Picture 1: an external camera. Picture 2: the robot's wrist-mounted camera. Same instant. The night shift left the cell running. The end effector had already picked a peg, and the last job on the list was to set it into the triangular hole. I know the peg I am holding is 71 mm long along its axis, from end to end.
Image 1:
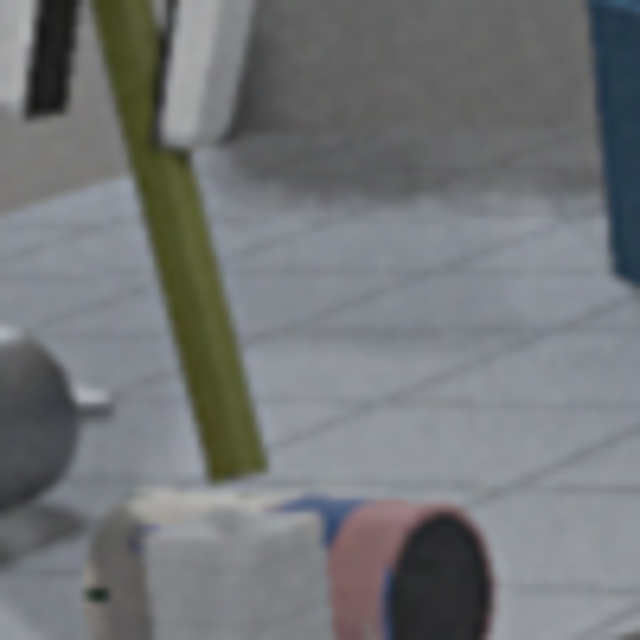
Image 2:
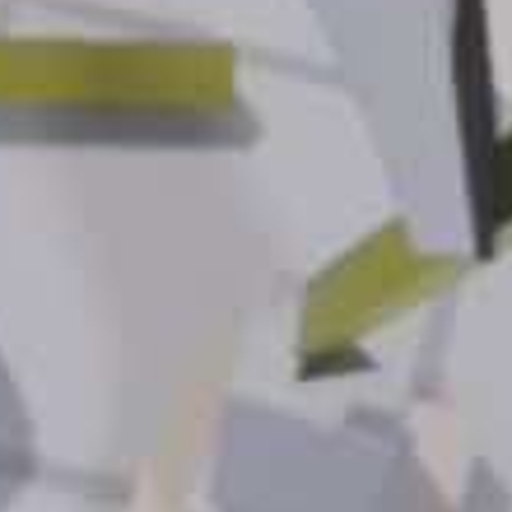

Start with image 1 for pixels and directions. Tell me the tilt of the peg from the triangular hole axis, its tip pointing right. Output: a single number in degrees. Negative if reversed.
8

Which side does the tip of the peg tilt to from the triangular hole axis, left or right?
Right

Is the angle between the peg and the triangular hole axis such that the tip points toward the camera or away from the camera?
Toward

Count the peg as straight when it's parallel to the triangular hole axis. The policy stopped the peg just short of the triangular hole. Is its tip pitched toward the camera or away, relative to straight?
Its tip is pitched toward the camera.
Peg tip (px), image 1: (241, 477)
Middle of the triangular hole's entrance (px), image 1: (231, 524)
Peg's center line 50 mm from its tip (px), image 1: (139, 72)
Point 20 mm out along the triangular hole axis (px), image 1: (213, 358)
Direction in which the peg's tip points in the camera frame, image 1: [0.23, 0.97, -0.10]
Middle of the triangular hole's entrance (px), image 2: (332, 352)
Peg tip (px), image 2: (320, 326)
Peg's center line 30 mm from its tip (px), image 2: (453, 239)
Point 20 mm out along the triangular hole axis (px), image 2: (358, 237)
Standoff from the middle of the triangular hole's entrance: 5.5 mm
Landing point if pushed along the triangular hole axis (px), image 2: (314, 355)
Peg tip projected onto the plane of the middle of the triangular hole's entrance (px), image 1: (246, 522)
